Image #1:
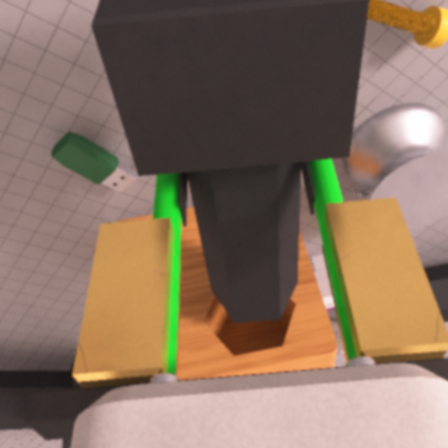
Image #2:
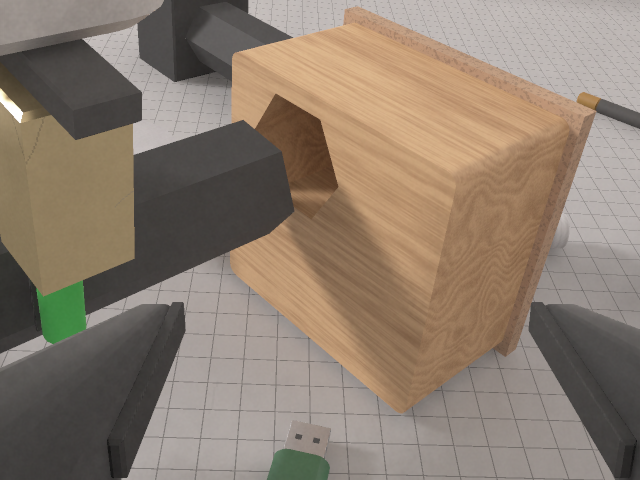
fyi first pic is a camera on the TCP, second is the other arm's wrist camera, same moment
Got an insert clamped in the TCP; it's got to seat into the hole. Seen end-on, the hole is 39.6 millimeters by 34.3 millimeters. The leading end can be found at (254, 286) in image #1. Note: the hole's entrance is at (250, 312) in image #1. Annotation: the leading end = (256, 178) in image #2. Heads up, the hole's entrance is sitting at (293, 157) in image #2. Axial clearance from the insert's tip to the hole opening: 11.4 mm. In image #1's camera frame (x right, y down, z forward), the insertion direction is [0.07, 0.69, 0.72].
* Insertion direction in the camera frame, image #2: [0.74, -0.35, 0.58]
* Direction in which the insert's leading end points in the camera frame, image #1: [0.07, 0.69, 0.72]
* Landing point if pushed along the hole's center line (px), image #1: (255, 301)
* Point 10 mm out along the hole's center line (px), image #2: (268, 167)
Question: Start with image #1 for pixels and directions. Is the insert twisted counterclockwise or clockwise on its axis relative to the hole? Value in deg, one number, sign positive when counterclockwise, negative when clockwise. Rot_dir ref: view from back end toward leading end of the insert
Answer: -7
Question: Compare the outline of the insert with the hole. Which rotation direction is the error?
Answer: Clockwise
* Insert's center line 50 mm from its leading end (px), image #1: (247, 207)
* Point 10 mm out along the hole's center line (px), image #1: (248, 300)
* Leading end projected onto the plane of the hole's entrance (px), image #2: (285, 166)
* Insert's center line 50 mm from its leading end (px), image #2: (104, 236)
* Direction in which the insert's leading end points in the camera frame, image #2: [0.74, -0.35, 0.58]
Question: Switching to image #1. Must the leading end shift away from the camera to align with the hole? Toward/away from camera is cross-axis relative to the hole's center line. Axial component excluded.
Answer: No
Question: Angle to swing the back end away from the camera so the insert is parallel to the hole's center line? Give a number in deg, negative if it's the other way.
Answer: 0
